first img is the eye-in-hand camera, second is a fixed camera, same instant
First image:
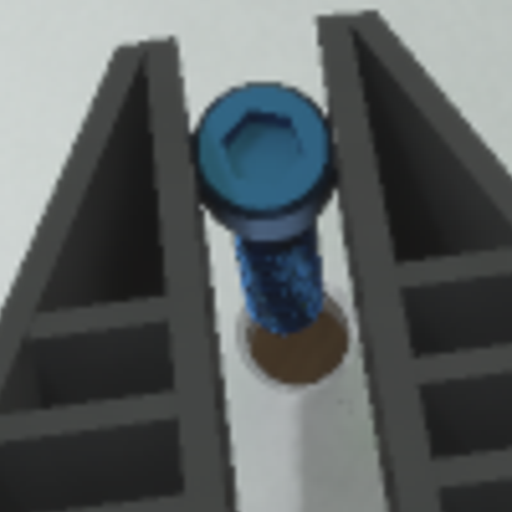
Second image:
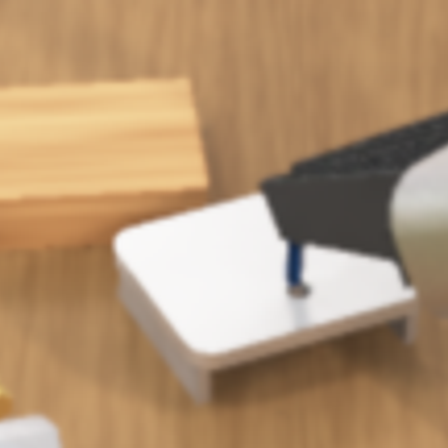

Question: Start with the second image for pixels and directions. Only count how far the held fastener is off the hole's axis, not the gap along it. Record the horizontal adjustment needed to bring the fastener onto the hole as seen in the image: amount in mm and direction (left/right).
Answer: 1.6 mm right
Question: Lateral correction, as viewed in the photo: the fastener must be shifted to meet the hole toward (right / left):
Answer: Right
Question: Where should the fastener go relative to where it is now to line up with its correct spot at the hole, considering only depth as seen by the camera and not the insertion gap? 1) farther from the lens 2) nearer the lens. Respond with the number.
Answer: 2
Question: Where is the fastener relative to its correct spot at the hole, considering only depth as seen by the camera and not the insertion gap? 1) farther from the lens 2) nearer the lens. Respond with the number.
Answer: 1
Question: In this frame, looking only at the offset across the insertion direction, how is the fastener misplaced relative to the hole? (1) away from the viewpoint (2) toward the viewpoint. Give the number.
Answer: 1
